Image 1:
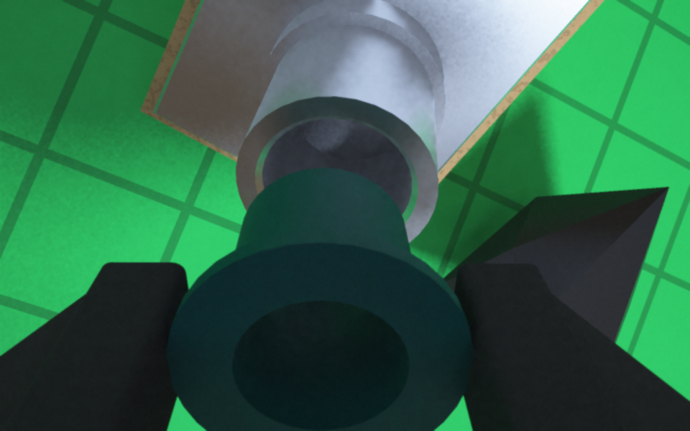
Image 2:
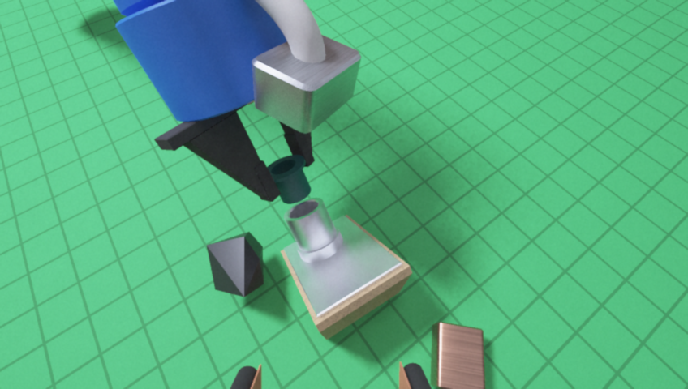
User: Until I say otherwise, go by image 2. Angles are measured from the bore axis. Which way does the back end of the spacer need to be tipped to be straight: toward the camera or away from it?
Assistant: The back end needs to be tipped away from the camera.
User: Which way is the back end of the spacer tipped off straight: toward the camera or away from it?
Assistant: The back end is tipped toward the camera.
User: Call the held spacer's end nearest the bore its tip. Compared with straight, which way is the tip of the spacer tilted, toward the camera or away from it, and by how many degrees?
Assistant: Away from the camera, 11°
